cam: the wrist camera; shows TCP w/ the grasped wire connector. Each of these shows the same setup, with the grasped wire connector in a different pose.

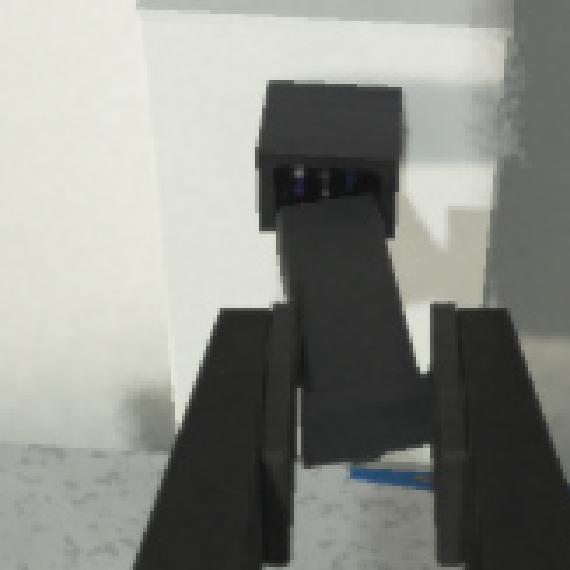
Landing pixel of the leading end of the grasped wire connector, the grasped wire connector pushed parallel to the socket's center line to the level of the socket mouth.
(326, 210)

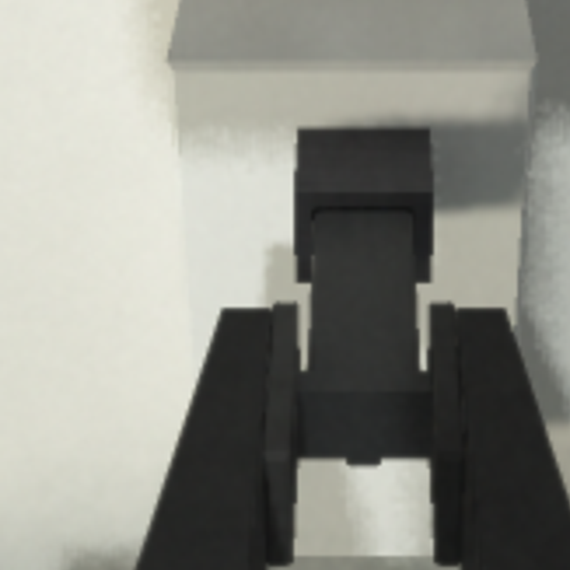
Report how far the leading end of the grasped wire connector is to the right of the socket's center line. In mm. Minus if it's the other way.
0.0
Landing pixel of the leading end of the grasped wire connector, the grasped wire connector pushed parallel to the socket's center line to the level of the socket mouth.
(363, 238)

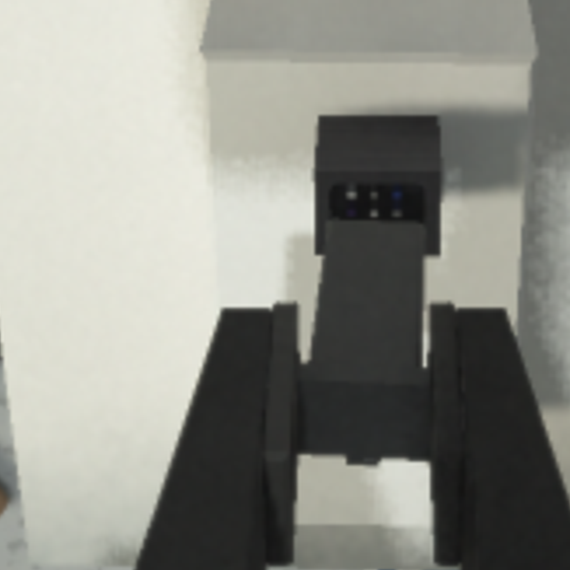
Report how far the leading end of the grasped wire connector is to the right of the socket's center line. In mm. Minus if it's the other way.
-0.1
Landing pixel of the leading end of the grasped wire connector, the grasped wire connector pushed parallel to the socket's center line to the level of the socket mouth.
(377, 174)
